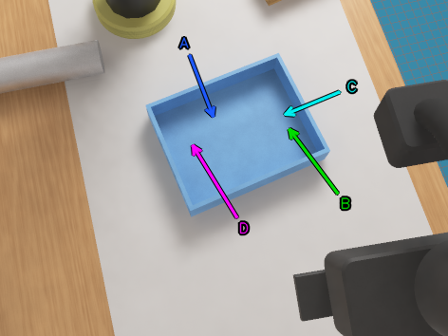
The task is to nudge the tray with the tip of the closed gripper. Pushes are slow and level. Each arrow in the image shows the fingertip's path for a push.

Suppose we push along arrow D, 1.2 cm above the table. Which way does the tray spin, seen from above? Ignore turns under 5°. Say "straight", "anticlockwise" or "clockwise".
clockwise
